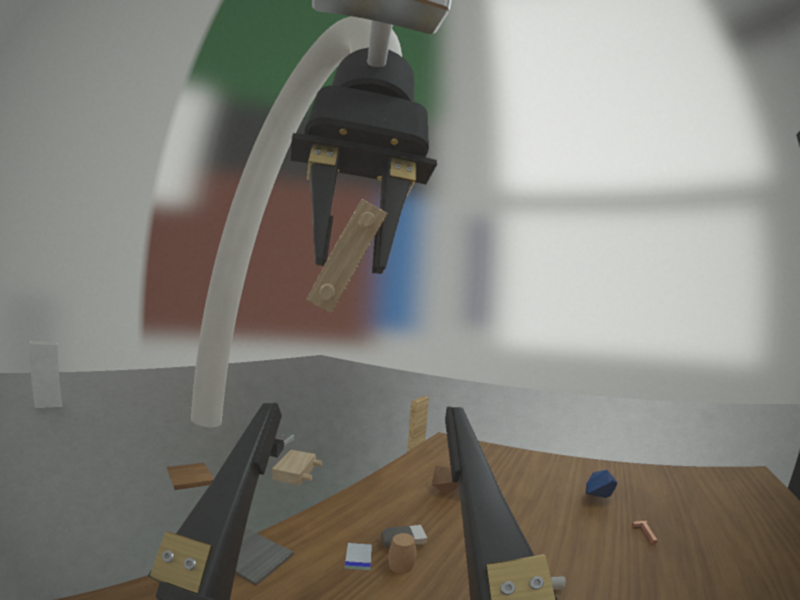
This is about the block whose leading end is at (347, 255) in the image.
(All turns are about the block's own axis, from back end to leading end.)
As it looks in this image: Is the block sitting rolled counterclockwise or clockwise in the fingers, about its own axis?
clockwise
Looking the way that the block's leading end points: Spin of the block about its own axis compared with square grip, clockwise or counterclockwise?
counterclockwise
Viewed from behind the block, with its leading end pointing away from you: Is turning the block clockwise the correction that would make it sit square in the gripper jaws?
yes
